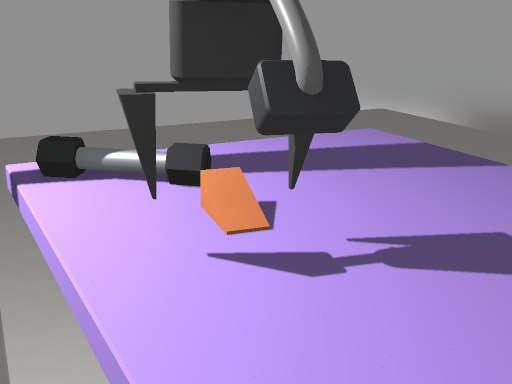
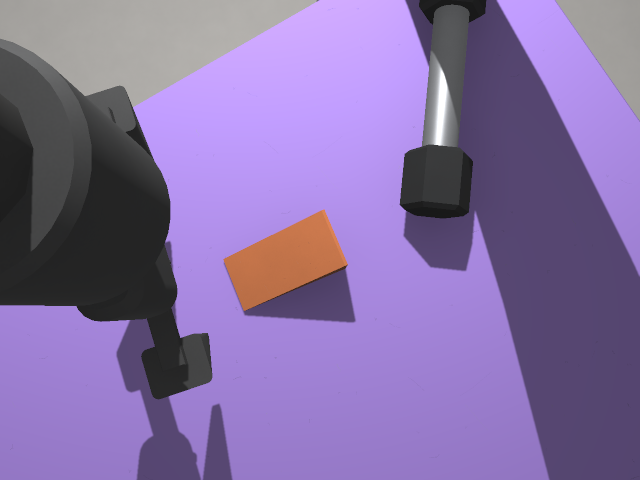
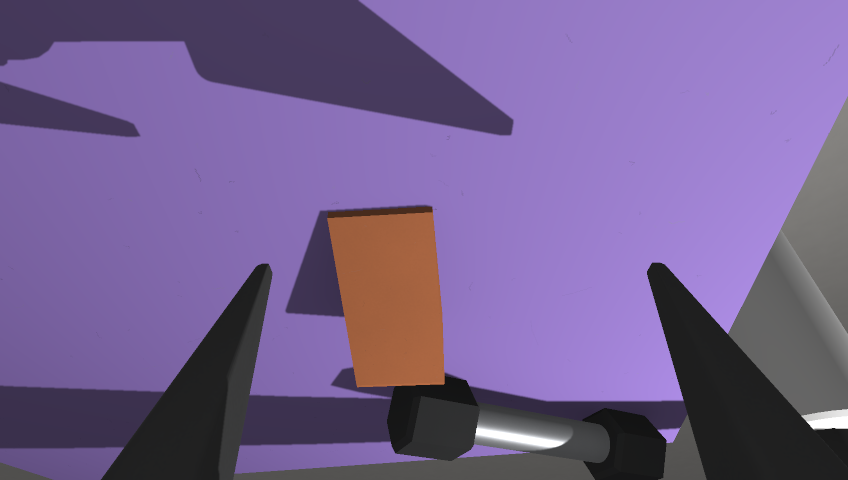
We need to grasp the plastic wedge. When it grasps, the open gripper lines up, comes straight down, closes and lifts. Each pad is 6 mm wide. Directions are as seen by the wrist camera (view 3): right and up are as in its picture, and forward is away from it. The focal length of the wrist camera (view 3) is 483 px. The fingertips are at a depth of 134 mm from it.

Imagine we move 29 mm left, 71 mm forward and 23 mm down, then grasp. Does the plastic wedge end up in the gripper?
Yes
